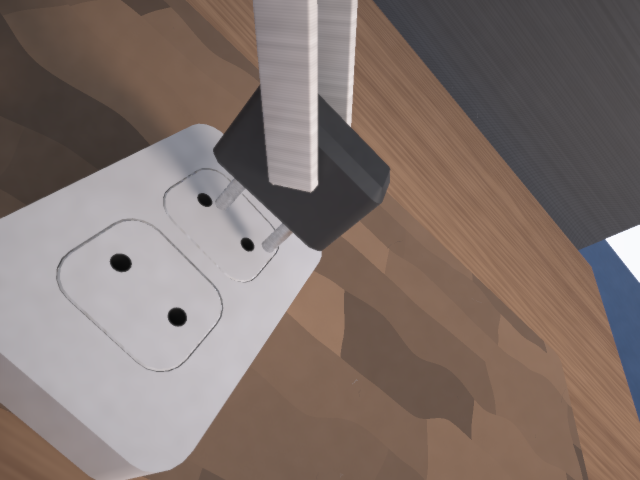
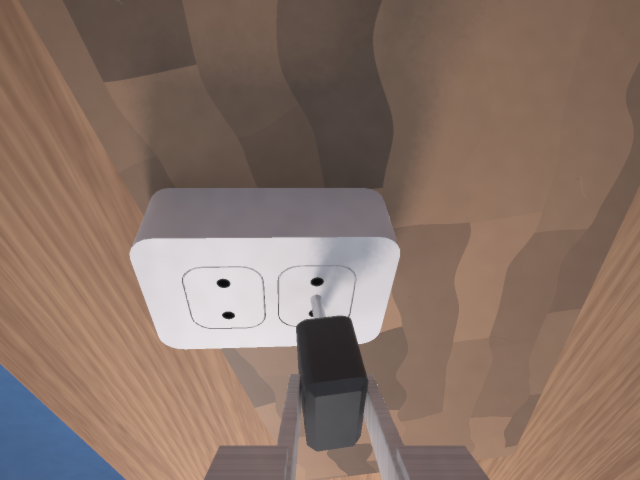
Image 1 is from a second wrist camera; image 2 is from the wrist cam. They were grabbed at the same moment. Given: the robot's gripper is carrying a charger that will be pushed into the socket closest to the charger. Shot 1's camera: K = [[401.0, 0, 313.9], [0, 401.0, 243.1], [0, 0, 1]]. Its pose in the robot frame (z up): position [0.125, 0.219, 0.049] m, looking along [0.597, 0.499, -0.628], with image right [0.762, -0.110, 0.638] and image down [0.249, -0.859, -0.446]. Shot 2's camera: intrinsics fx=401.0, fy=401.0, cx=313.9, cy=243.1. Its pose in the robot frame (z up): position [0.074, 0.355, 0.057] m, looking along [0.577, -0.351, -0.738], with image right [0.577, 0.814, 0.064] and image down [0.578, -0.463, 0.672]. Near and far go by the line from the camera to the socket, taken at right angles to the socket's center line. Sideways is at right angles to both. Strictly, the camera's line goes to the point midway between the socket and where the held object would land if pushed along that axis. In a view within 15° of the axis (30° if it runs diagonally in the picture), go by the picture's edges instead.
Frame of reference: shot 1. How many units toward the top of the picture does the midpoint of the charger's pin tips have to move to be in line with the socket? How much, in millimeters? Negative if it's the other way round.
5
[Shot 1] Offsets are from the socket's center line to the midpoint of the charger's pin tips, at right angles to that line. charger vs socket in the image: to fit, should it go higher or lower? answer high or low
high
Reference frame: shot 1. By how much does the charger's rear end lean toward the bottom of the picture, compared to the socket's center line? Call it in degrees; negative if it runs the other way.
-3
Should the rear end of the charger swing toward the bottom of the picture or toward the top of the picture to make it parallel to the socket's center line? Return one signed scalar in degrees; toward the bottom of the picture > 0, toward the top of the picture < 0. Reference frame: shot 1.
3
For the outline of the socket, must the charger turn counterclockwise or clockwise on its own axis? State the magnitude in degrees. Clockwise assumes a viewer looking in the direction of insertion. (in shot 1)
clockwise, 3°
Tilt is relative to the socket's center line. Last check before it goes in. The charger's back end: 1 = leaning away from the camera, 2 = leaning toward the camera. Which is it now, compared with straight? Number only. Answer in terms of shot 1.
1
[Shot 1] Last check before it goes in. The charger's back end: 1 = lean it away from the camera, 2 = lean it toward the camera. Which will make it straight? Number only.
2
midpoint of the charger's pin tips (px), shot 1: [243, 226]
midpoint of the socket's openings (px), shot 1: [226, 222]
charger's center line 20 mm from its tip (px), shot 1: [281, 187]
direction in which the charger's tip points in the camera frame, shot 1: [-0.63, 0.52, 0.58]
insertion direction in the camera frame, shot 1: [-0.64, 0.45, 0.63]
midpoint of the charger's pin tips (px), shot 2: [315, 314]
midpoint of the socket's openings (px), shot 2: [315, 298]
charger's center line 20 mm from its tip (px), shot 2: [324, 357]
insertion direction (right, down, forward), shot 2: [-0.06, -0.67, 0.74]
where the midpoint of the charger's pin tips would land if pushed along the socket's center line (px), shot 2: [315, 305]
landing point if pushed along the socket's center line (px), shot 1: [236, 233]
